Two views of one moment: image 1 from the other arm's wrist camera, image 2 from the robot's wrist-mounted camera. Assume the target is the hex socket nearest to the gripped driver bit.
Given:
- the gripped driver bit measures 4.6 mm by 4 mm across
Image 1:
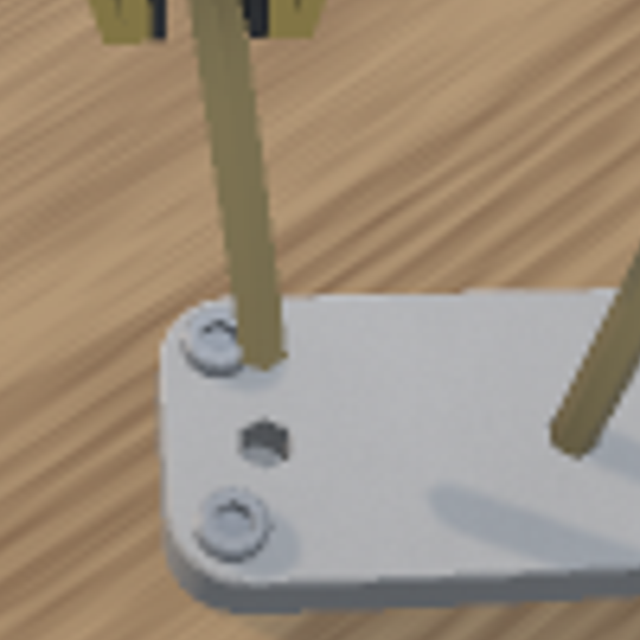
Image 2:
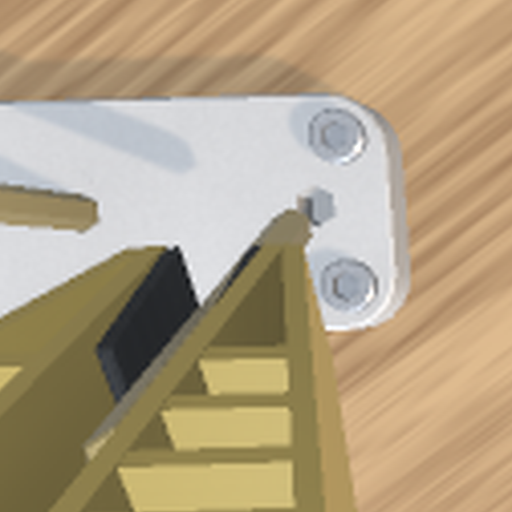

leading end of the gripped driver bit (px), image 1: (263, 354)
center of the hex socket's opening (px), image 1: (265, 443)
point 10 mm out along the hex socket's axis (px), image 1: (278, 392)
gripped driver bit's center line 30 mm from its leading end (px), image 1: (227, 81)
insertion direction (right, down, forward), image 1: [0.01, 0.56, 0.83]
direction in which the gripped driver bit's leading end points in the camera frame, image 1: [0.19, 0.75, 0.63]
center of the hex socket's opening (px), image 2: (315, 206)
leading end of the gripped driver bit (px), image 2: (293, 226)
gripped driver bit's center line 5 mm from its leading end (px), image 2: (285, 236)
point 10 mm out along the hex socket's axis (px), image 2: (284, 200)
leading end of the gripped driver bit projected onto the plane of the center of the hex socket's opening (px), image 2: (327, 231)
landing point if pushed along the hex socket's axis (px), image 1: (250, 412)

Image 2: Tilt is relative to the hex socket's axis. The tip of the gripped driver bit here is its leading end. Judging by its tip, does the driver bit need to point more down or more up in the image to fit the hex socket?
down

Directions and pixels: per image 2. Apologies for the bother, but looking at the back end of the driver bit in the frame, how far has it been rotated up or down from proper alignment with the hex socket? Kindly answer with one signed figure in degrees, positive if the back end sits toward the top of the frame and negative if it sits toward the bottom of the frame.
-14°

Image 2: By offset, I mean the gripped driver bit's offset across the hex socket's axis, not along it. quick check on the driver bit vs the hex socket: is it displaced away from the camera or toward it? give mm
toward the camera, 1.7 mm

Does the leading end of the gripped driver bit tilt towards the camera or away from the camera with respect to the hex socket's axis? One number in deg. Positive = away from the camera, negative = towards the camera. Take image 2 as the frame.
13

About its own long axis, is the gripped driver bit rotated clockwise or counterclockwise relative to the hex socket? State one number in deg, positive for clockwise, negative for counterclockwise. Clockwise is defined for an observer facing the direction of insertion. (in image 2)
0

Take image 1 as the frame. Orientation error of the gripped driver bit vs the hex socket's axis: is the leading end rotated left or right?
right
